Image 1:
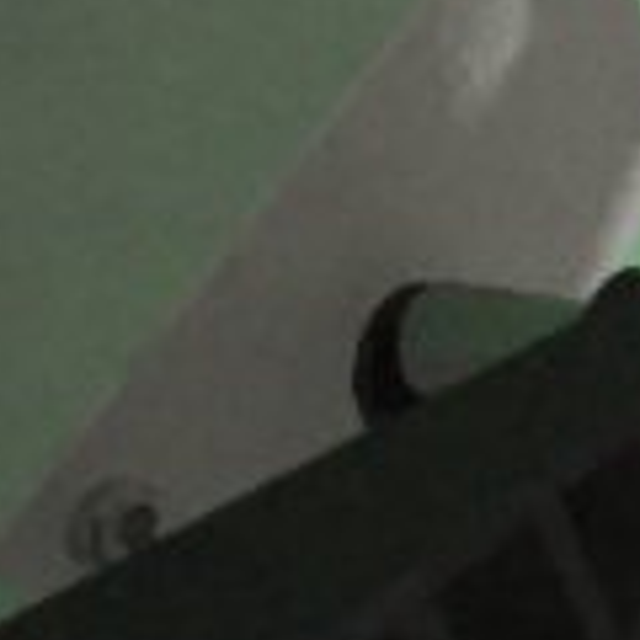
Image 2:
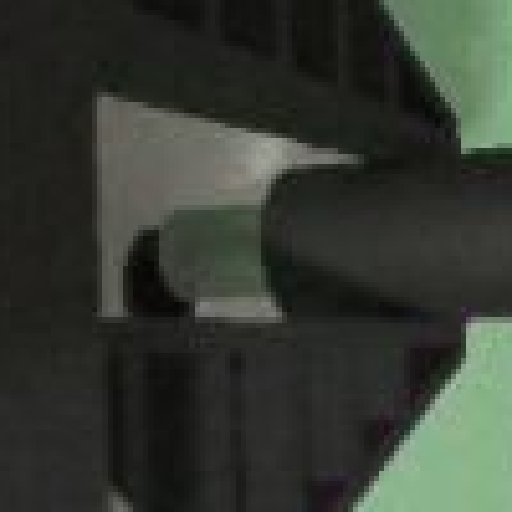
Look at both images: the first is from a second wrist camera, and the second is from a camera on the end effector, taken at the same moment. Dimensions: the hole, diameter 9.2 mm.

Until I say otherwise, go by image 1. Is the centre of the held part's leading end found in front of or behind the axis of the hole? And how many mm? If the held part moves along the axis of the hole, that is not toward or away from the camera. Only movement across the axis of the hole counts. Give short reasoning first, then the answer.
Image 1: tip at (421, 335), hole at (413, 362)
Image 2: tip at (173, 256), hole at (160, 290)
Let g be the gap along the axis, d the offset away from image 1's camera, and s the offset downward in image 1
s ≈ -2.1 mm
In image 1 it looks 0.1 mm out along the axis: 0.85 g + 0.52 d = 0.1
In image 2 it looks -3.3 mm across the axis (down is positive): 0.78 d + 0.62 s = -3.3
Solving: g = 1.7 mm, d = -2.6 mm
Answer: In front, 2.6 mm
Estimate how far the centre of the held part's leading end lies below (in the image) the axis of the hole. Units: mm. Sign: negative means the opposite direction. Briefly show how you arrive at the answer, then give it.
Tip at (421, 335), hole at (413, 362)
Gap along the axis ≈ 1.7 mm
Pushed straight in, it lands at (396, 331)
Its miss has a component of 28.8 px toward the top of the picture
Scale that way ≈ 13.42 px/mm
Offset = 28.8 / 13.42 = 2.1 mm
Answer: -2.1
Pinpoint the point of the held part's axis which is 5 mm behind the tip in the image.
(494, 345)
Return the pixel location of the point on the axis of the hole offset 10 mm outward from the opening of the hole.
(554, 383)
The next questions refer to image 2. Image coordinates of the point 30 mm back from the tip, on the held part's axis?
(461, 236)
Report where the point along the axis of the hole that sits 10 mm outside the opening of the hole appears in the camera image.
(249, 285)
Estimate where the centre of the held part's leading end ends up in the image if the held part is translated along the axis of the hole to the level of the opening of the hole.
(158, 257)
